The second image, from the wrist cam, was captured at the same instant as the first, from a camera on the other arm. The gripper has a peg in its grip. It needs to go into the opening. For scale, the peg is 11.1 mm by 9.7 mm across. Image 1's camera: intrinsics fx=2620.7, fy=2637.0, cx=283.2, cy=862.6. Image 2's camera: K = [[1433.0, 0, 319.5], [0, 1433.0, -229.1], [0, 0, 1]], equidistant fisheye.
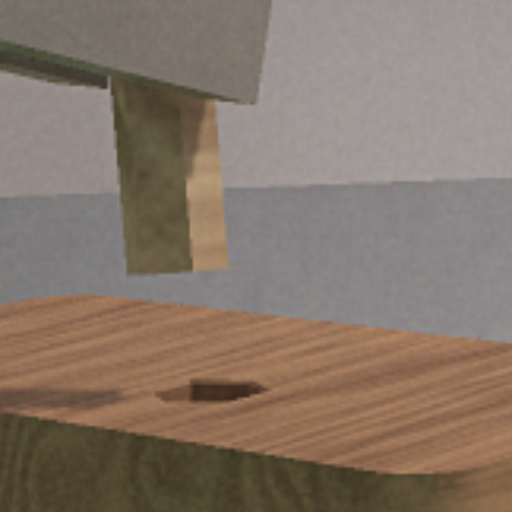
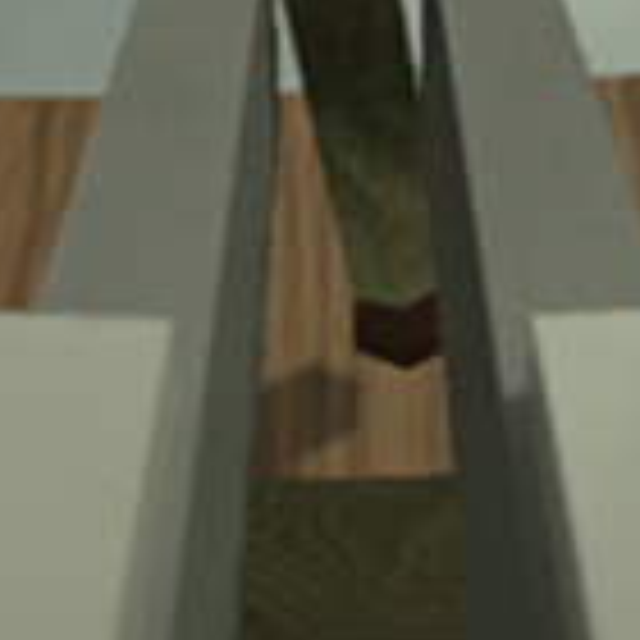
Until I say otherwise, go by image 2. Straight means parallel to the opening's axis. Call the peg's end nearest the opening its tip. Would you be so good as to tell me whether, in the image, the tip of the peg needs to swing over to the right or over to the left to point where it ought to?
It needs to swing 7° over to the left.
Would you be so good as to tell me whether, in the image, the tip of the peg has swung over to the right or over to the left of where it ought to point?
It has swung 7° over to the right.
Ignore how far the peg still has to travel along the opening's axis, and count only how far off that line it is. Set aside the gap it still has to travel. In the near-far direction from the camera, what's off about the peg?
It's too near the camera.
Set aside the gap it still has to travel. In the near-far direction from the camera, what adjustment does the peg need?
Move it farther from the camera.
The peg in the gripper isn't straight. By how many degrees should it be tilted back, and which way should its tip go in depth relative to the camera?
5°, tip away from the camera
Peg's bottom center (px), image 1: (177, 272)
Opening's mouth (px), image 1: (208, 390)
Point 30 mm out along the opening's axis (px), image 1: (195, 105)
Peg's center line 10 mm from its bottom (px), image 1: (169, 175)
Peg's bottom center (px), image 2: (400, 268)
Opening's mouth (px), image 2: (403, 322)
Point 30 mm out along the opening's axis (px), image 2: (396, 119)
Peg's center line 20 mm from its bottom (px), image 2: (367, 112)
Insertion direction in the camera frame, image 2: [0.06, 0.87, 0.48]
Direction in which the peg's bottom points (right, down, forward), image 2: [0.18, 0.90, 0.40]
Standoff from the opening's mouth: 13 mm
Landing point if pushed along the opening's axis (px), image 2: (402, 350)
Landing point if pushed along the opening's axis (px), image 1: (183, 396)
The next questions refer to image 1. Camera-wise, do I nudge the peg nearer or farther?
farther
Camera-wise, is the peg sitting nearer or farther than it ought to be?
nearer
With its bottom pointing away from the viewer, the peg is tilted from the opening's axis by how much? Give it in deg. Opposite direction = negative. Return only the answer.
-8
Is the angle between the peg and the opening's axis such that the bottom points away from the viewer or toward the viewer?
Toward
